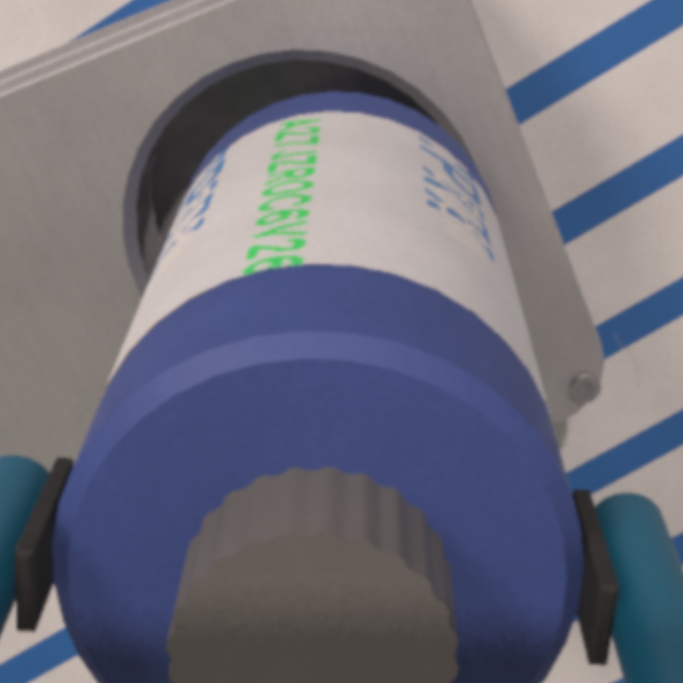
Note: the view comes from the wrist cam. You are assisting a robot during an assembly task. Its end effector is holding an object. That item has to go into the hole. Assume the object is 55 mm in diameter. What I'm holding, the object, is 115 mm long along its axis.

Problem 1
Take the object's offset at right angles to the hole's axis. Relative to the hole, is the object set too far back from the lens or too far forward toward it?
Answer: Too far back from the lens, 2 mm.
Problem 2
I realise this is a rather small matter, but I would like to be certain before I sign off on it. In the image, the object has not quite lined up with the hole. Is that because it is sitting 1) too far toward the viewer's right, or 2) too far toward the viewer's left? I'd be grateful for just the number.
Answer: 1
